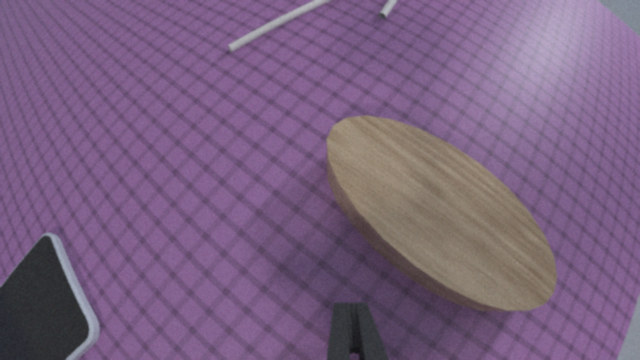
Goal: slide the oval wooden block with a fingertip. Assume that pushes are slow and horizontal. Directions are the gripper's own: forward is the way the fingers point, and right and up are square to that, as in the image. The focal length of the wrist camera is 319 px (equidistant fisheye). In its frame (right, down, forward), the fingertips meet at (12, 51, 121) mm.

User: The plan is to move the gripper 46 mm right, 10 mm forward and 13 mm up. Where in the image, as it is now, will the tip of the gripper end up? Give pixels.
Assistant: (455, 263)

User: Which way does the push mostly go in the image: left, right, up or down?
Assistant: right

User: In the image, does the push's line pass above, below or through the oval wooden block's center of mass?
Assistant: Below it

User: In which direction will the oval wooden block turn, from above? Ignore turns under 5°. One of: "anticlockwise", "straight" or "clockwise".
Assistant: anticlockwise

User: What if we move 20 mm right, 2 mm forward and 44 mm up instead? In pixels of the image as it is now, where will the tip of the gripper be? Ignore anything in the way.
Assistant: (409, 203)
